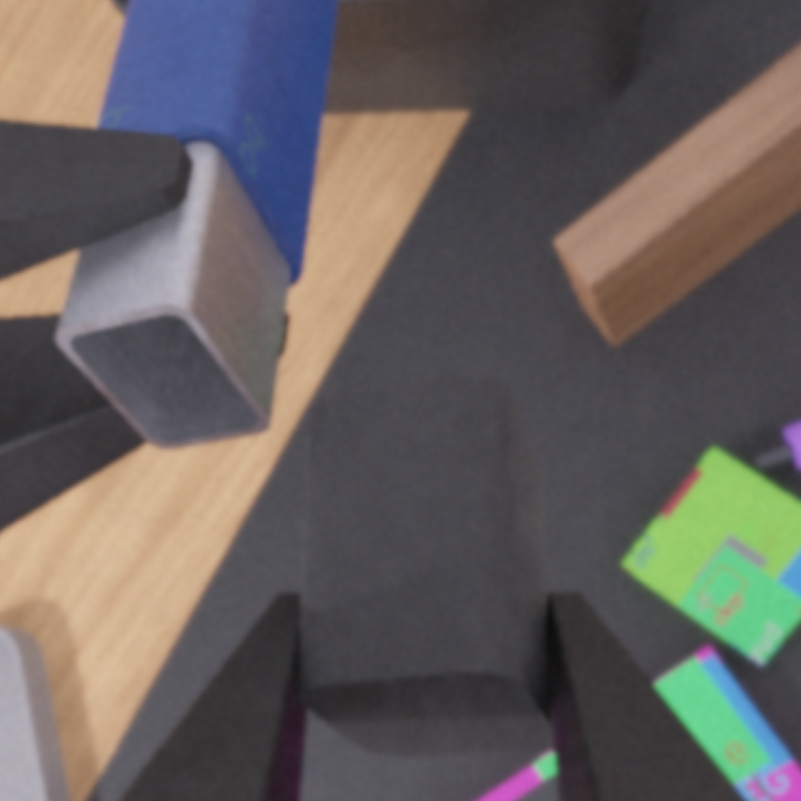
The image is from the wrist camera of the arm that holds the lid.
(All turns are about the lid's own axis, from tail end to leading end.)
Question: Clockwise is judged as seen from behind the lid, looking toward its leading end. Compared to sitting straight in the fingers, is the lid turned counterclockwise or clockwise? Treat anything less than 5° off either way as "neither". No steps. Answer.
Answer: Counterclockwise
